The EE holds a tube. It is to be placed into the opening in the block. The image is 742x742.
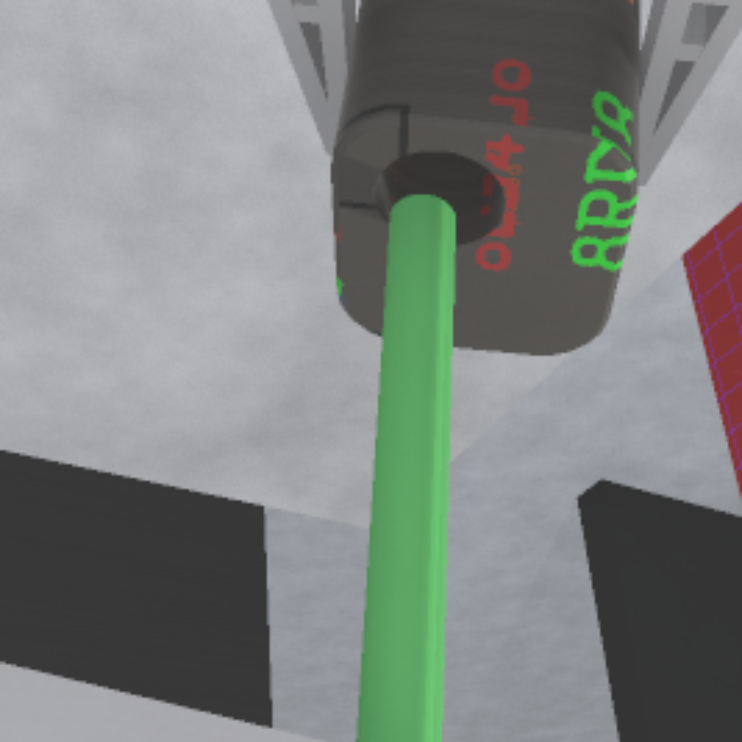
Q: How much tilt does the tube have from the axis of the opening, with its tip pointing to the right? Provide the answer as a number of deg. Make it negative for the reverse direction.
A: -3
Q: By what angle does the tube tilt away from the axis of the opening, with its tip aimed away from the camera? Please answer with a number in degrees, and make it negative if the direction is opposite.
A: 2
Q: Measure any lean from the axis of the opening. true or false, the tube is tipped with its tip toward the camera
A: false
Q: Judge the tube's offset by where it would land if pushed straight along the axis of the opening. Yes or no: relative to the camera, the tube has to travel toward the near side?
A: Yes
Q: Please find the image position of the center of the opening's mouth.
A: [439, 200]
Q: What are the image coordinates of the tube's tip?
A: [423, 218]
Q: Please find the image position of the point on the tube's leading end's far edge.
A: [420, 242]
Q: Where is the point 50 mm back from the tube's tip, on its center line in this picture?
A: [405, 610]
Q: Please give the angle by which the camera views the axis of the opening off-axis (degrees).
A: 46°
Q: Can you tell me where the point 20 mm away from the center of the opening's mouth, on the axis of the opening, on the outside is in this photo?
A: [422, 342]
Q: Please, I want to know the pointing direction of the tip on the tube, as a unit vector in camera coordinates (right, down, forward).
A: [0.01, -0.85, 0.53]
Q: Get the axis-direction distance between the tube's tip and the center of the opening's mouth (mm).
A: 1 mm
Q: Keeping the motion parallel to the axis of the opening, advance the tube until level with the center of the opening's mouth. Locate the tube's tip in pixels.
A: [423, 211]
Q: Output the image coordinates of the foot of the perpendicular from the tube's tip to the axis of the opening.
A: [439, 207]
